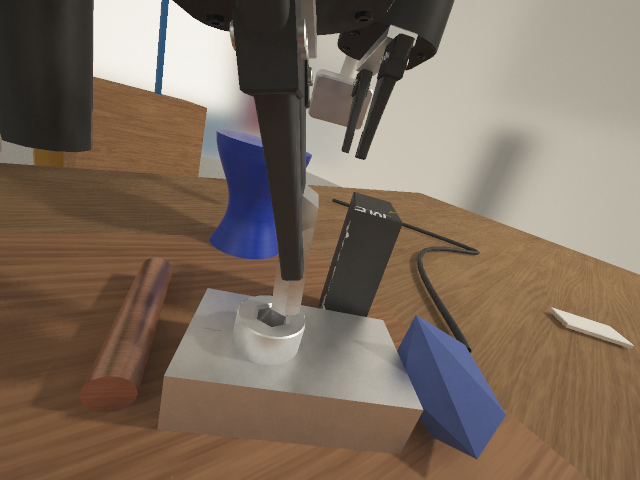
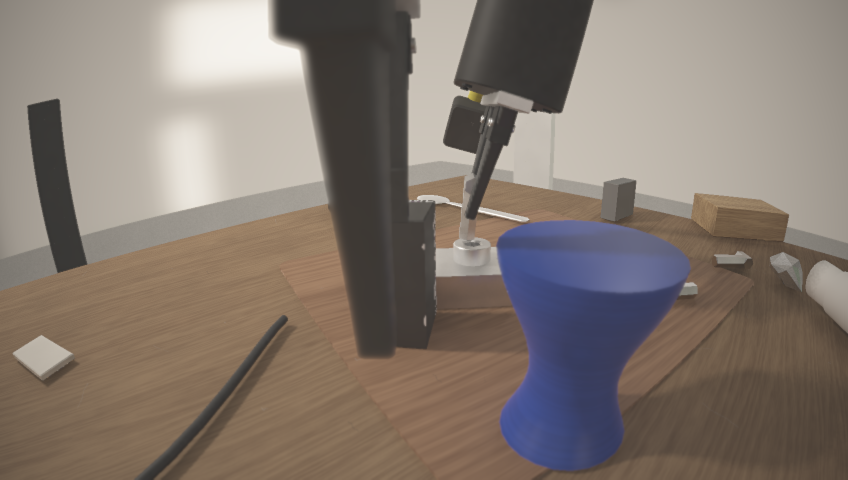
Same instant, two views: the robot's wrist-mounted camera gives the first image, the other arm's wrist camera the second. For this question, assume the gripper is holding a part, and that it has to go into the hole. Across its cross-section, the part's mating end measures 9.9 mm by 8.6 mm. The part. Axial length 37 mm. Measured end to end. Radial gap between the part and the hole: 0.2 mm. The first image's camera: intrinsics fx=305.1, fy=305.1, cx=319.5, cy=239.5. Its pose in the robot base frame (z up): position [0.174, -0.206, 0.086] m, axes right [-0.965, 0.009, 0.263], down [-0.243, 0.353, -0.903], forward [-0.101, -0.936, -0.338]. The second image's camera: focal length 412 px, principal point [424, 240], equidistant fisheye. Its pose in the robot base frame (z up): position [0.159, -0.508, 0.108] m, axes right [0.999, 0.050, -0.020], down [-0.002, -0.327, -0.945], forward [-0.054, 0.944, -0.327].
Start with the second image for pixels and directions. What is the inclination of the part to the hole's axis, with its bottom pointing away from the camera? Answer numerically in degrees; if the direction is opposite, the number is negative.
-1
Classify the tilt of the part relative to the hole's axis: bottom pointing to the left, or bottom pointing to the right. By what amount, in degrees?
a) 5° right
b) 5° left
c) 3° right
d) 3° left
b
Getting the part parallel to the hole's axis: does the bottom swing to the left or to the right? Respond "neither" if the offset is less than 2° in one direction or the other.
right
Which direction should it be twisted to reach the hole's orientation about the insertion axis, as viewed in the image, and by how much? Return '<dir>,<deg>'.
counterclockwise,5
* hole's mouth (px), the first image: [272, 314]
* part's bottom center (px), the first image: [285, 308]
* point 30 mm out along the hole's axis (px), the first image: [295, 225]
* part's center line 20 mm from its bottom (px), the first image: [295, 249]
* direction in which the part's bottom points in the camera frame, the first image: [-0.17, 0.92, 0.35]
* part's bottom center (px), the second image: [466, 238]
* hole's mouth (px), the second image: [472, 243]
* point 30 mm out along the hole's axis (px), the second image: [473, 191]
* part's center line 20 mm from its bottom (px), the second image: [470, 204]
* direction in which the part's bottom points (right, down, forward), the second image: [-0.08, 0.94, 0.32]
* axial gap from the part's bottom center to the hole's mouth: 3.0 mm
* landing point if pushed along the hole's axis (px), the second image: [466, 243]
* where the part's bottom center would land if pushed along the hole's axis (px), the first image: [283, 316]
